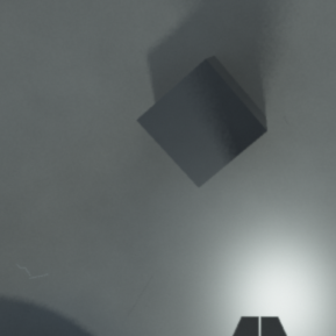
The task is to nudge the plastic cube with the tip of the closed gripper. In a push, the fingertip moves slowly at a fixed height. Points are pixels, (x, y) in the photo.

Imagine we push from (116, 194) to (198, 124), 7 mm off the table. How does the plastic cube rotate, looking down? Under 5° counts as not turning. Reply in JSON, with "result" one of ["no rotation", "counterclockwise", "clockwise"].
{"result": "no rotation"}
